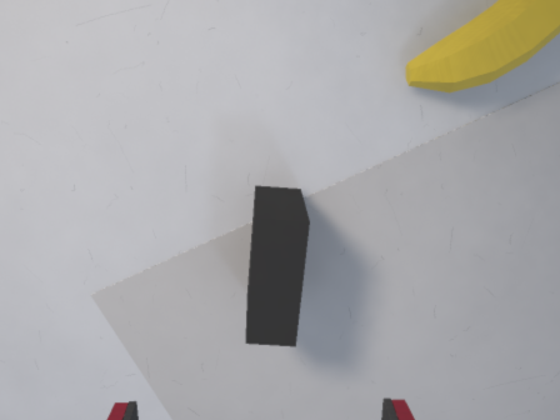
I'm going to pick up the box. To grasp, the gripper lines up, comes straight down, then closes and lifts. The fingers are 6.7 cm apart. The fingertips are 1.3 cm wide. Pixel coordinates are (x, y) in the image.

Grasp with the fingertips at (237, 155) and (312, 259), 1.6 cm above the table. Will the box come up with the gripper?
No.
